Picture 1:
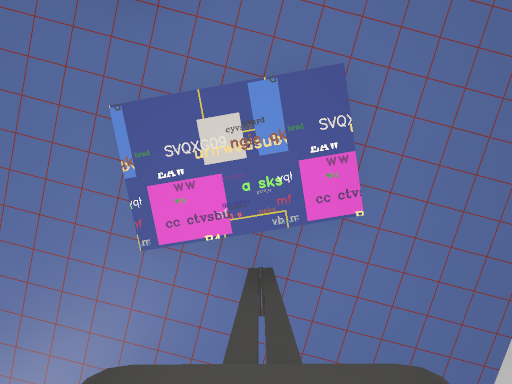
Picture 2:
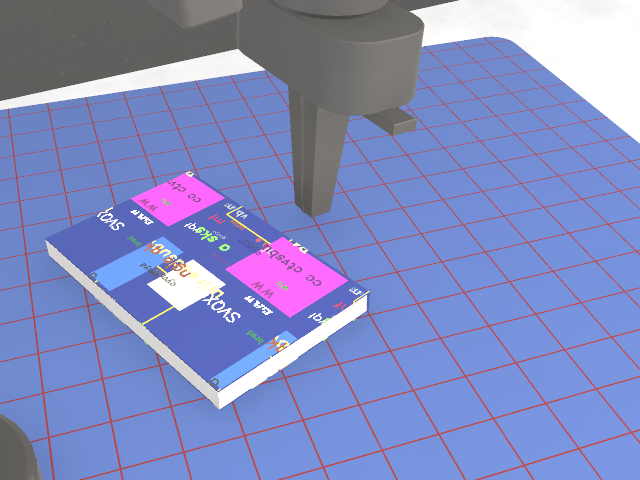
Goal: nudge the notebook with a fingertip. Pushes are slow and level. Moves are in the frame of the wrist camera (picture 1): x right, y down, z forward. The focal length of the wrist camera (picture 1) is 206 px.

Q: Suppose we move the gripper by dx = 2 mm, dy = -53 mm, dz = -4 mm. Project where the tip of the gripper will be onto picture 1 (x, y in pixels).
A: (263, 199)

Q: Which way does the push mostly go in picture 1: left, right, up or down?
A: up

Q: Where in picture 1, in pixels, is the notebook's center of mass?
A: (238, 161)

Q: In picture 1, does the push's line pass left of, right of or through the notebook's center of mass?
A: Right of it

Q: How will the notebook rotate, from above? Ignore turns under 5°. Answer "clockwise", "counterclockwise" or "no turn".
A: counterclockwise

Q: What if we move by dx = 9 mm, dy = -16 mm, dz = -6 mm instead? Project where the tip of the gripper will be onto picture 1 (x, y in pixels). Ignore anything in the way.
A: (274, 255)

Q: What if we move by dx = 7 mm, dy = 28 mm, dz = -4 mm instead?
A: (271, 319)

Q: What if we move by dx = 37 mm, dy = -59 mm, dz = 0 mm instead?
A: (315, 190)
